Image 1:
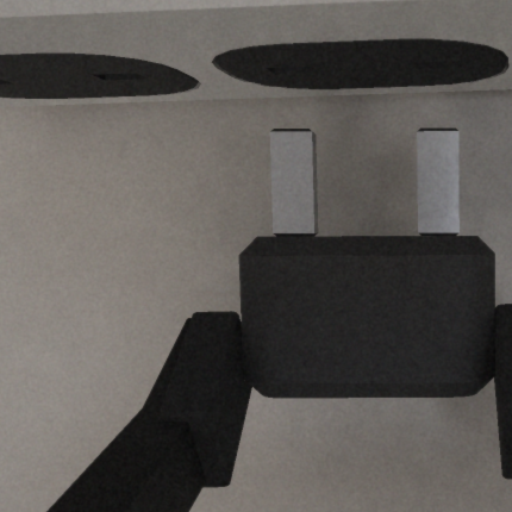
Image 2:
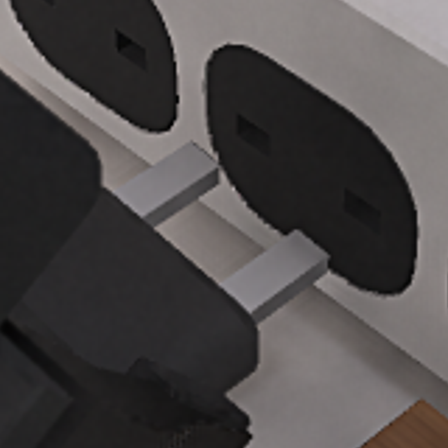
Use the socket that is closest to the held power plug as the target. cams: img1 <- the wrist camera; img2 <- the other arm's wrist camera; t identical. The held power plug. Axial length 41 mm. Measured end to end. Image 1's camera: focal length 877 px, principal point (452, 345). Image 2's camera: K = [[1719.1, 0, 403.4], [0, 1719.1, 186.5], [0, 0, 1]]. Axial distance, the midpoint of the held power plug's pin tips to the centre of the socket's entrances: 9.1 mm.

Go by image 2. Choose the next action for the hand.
Twist the held power plug 5° anticlockwise, as seen from its rear end. Then slide it straight in.
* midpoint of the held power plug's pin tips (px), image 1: (365, 129)
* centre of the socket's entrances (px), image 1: (364, 67)
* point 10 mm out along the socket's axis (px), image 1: (366, 135)
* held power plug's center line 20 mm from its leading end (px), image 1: (367, 261)
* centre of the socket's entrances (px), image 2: (306, 172)
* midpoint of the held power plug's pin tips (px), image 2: (260, 204)
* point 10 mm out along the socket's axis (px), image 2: (256, 207)
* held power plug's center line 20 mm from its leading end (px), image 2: (152, 278)
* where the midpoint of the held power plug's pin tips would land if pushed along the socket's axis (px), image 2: (305, 172)
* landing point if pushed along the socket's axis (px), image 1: (363, 67)
